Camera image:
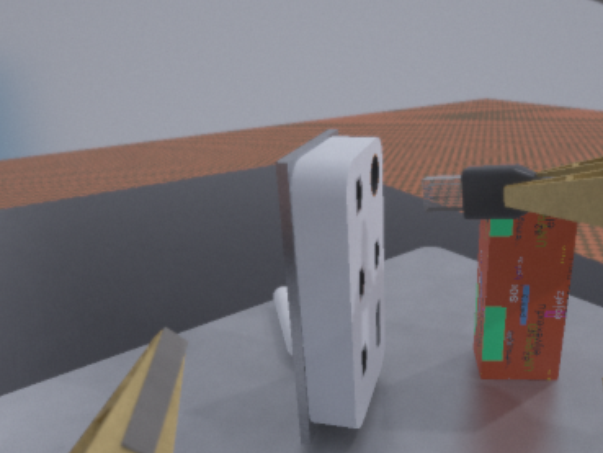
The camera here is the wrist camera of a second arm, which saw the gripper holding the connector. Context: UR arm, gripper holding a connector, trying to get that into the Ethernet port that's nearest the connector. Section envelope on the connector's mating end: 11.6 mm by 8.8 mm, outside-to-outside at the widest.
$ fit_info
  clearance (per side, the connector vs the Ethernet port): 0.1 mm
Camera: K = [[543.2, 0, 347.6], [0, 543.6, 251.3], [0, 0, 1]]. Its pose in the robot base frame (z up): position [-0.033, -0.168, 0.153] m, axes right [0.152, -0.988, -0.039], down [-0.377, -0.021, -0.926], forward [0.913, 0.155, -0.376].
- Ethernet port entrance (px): (358, 195)
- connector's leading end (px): (425, 193)
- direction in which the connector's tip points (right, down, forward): [-0.90, -0.02, 0.44]
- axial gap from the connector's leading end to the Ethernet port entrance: 24.4 mm
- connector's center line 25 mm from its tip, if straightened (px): (495, 196)
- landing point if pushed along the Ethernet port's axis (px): (360, 191)
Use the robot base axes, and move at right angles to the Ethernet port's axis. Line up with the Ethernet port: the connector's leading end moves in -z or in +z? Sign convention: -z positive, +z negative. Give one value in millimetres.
0.4
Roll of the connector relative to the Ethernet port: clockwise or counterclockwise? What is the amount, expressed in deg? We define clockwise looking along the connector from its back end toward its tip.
clockwise, 4°
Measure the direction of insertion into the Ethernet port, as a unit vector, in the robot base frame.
[0.10, 1.00, 0.00]
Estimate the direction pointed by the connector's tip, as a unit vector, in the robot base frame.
[0.28, 0.95, -0.11]
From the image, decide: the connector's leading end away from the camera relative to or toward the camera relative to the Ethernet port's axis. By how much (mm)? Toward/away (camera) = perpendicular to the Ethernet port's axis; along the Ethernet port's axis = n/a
Hard to tell from this view: probably between 2.0 mm toward and 9.0 mm away. A closer look or another angle would help.
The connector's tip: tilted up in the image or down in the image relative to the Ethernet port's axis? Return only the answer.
down
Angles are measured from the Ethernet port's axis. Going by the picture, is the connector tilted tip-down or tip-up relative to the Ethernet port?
tip-down
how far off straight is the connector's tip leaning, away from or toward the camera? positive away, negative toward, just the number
+12°
